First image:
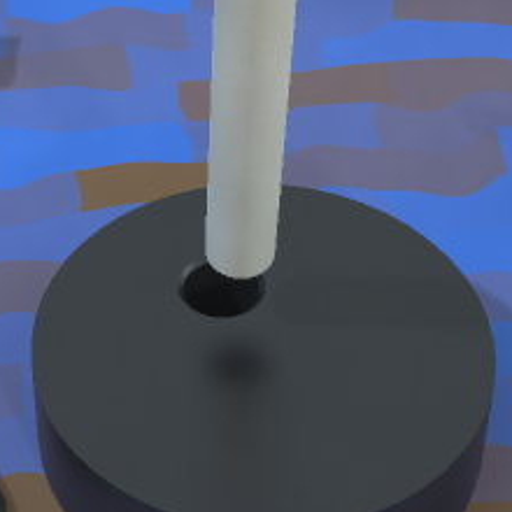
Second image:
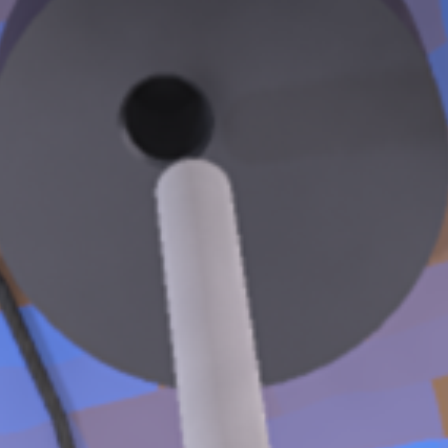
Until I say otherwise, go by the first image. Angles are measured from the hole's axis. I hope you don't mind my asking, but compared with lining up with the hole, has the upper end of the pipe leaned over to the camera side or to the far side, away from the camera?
Camera side
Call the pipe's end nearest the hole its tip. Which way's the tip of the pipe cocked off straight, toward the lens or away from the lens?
Away
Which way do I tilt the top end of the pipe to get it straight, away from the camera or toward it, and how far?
Away from the camera, 10 degrees
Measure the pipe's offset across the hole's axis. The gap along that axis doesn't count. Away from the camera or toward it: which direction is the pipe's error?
Toward the camera.
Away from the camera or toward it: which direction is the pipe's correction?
Away from the camera.
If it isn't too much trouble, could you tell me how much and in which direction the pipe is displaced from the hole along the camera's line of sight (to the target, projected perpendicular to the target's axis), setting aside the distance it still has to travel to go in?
4.6 mm toward the camera
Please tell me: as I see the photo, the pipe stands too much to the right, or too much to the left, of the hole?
Too much to the right
